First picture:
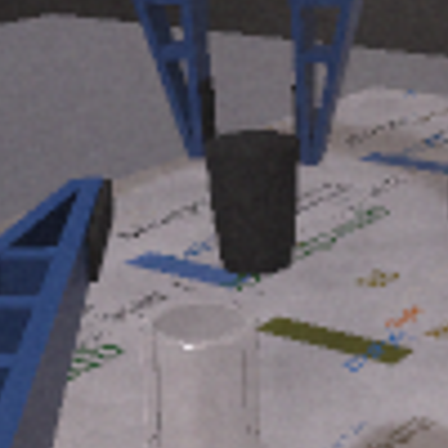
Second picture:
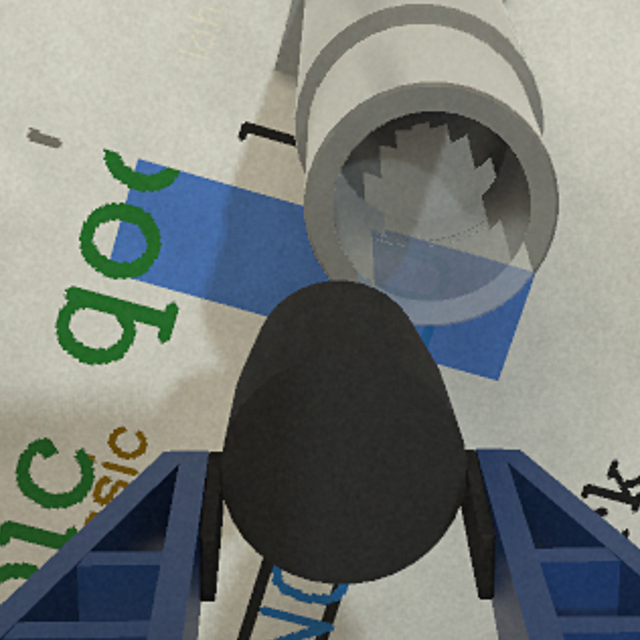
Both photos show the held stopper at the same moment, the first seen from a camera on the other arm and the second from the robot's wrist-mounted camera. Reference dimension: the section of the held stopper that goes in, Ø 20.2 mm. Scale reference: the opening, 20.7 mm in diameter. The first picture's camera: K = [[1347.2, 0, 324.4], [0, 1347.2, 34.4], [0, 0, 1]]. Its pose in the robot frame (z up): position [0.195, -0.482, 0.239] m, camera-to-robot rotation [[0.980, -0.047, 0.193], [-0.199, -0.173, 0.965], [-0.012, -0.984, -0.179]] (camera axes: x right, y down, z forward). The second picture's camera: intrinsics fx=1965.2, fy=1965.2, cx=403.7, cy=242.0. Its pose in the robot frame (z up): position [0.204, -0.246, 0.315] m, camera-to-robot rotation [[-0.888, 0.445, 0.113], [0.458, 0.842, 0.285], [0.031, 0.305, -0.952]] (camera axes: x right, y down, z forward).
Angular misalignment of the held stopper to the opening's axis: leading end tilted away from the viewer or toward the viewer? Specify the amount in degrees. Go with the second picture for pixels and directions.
away, 2°
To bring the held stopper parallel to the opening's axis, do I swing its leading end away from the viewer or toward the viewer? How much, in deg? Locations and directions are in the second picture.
toward, 2°
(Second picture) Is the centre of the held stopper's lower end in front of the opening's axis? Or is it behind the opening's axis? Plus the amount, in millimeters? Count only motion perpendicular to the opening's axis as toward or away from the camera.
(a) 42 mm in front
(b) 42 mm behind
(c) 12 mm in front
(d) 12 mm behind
d
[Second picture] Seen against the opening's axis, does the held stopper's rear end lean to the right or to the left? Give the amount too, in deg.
right, 1°
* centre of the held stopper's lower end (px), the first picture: [257, 262]
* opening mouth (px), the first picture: [199, 321]
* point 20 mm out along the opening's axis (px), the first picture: [196, 237]
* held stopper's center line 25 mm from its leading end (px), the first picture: [252, 160]
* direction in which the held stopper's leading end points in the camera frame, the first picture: [0.04, 0.98, 0.20]
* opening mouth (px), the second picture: [431, 207]
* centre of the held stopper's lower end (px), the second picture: [337, 360]
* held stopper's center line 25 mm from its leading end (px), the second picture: [343, 453]
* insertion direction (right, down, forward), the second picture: [-0.03, -0.30, 0.95]
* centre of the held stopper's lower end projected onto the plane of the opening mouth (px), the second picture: [337, 324]
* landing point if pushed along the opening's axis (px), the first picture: [258, 304]
